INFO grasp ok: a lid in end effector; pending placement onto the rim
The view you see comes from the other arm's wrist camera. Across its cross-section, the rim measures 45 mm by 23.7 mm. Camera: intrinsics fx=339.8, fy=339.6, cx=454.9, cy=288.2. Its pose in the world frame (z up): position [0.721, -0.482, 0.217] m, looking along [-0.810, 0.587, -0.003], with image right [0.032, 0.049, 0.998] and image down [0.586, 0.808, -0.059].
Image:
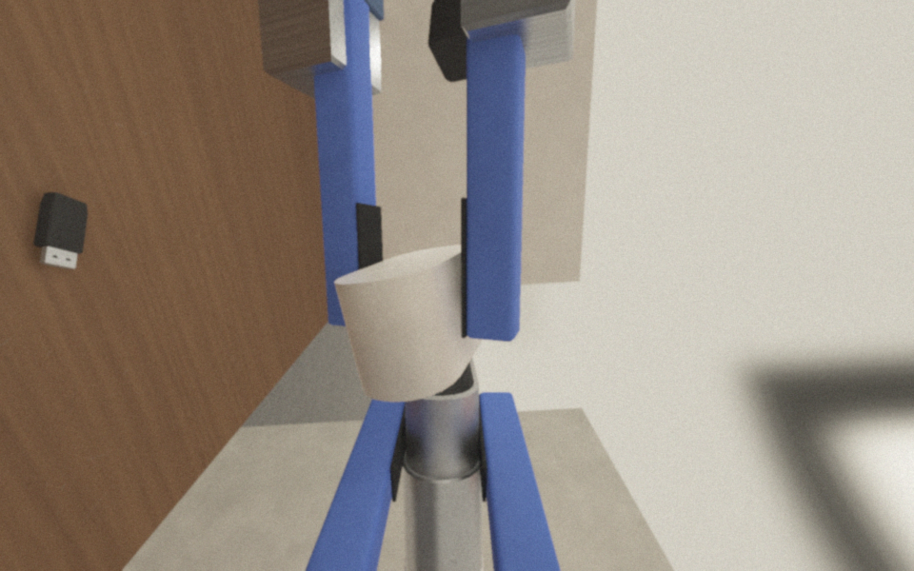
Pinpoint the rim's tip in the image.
(442, 370)
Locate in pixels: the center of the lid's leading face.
(430, 356)
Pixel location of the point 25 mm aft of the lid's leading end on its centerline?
(413, 276)
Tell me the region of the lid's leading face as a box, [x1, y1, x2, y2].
[363, 325, 485, 402]
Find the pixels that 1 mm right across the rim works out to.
2.8
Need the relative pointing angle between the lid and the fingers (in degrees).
11°
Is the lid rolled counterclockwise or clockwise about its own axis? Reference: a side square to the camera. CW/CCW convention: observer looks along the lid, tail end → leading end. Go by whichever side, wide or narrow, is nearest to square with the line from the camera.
Clockwise
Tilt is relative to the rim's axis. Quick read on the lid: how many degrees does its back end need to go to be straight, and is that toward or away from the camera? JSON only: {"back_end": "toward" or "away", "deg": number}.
{"back_end": "away", "deg": 5}
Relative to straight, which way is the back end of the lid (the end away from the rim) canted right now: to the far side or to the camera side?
Camera side
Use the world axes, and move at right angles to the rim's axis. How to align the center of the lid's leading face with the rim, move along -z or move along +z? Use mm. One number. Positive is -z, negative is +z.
-2.9
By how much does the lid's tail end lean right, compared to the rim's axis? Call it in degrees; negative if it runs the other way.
-10
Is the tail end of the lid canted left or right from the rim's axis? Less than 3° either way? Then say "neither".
Left
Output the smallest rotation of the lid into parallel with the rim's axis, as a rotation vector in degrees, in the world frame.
[-9, 4, -5]
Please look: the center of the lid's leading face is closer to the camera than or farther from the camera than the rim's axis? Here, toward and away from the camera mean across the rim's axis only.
Closer
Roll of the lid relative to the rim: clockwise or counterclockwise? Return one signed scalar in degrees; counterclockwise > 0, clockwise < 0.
-22
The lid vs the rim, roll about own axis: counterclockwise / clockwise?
Clockwise
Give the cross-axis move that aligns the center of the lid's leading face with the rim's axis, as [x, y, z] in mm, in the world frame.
[-13.1, 7.1, 2.9]
